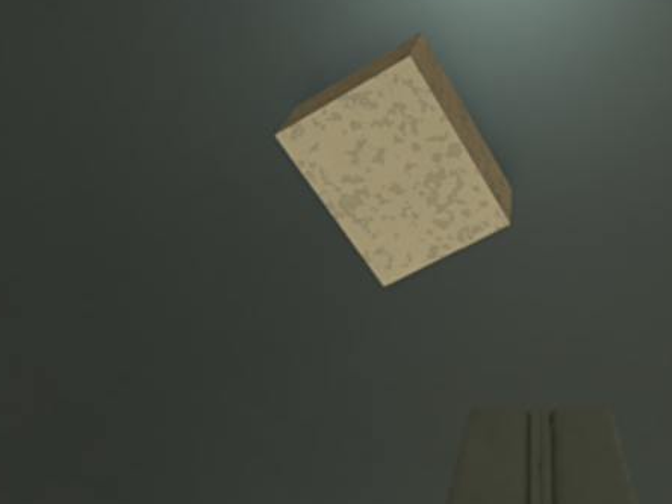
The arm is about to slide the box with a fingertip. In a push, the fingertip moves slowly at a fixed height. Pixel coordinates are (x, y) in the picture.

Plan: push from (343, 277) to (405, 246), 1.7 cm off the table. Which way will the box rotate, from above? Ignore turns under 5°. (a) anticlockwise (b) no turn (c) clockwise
a
